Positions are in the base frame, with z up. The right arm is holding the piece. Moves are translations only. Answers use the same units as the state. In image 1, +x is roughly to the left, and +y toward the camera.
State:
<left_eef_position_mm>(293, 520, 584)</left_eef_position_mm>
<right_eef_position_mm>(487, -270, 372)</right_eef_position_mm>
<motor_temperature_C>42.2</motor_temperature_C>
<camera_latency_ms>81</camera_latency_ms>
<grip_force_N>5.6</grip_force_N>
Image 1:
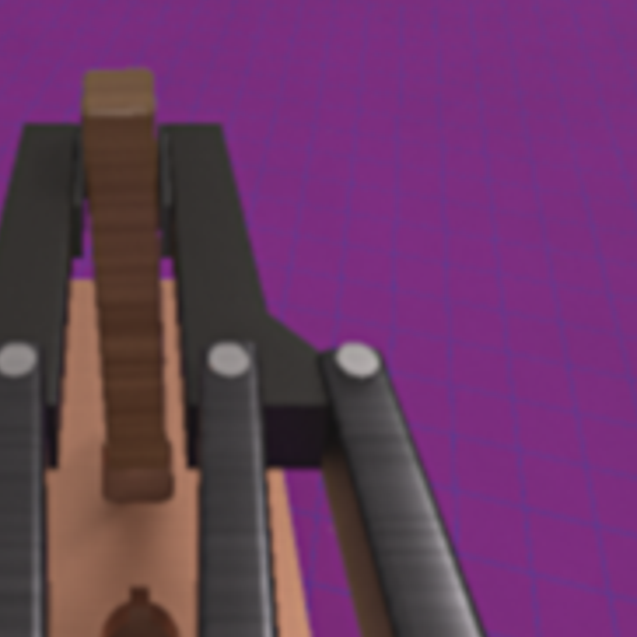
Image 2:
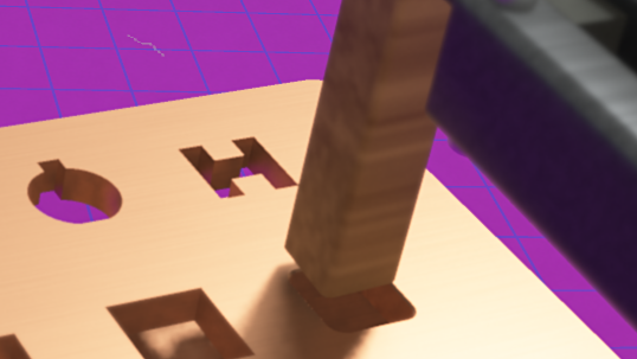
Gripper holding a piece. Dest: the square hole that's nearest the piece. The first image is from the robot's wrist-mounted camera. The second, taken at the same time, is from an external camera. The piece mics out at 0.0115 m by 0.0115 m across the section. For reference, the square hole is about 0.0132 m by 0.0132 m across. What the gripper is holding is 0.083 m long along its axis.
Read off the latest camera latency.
81 ms
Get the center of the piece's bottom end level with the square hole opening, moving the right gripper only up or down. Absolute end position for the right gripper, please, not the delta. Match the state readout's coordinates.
(487, -270, 370)
